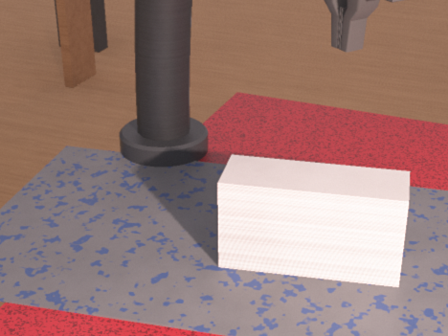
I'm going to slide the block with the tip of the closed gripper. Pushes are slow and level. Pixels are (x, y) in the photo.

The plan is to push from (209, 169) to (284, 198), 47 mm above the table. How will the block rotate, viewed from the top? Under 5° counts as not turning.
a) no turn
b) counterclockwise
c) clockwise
b
